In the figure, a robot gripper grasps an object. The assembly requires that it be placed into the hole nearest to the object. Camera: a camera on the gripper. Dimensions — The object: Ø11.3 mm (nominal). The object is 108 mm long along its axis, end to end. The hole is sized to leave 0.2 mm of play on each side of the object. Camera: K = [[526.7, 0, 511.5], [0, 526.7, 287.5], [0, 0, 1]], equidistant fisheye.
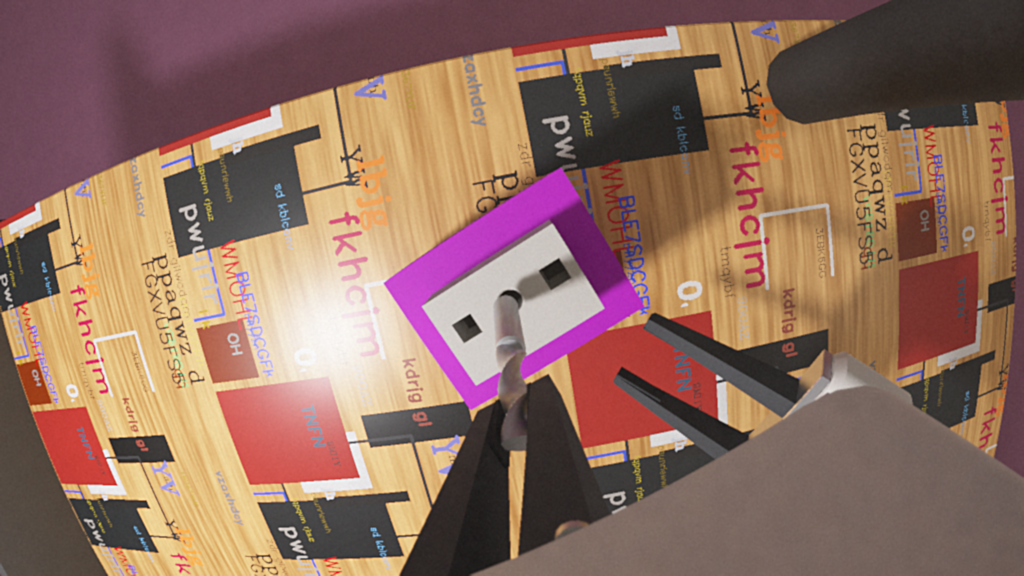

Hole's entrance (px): (510, 301)
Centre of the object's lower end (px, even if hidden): (505, 306)
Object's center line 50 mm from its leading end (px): (511, 352)
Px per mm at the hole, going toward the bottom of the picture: 2.1
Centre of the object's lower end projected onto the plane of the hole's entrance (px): (506, 301)

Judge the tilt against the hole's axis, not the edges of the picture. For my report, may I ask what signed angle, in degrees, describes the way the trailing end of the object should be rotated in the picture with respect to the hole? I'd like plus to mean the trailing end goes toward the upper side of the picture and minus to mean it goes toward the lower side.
+7°

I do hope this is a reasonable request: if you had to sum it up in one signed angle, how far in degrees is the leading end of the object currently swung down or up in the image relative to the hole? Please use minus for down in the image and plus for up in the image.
+7°

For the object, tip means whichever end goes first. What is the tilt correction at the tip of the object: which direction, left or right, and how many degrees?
Right, 4°
